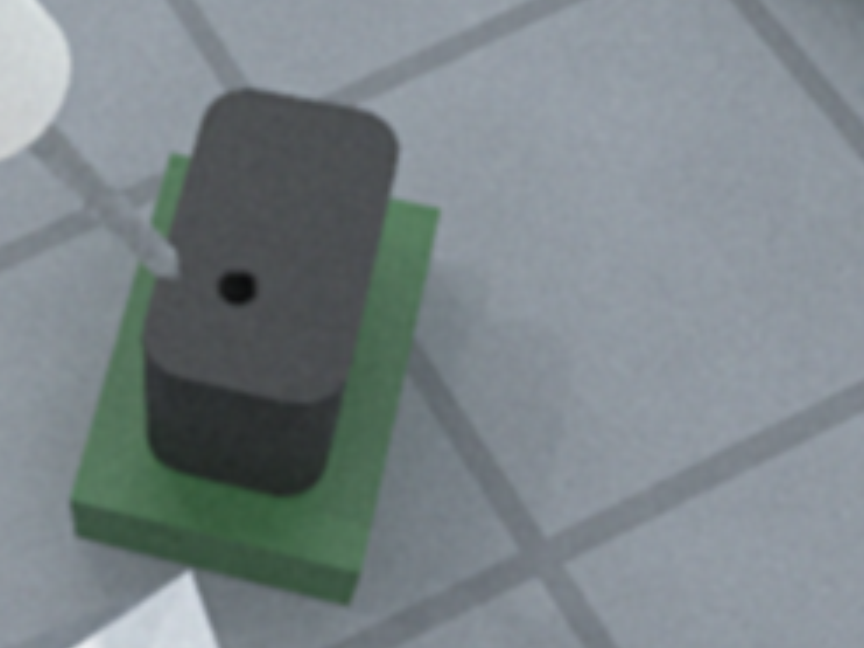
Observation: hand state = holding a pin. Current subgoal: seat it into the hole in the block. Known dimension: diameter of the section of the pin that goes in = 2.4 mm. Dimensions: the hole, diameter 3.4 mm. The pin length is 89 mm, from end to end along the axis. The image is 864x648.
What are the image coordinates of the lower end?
(178, 276)
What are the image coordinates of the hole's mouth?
(238, 286)
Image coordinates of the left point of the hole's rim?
(218, 286)
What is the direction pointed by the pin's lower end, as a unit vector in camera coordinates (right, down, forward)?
[0.44, 0.32, 0.84]
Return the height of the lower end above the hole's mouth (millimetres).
15.6 mm
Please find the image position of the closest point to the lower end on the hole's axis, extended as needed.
(245, 199)
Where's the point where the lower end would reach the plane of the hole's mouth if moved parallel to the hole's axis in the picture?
(177, 358)
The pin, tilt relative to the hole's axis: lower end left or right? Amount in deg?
right, 20°
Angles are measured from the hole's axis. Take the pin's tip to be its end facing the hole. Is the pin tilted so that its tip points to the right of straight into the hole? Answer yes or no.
yes
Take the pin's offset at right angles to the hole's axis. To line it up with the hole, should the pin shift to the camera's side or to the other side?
the other side
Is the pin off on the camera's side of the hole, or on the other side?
the camera's side
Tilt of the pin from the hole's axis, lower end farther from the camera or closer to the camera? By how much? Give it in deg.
farther, 6°
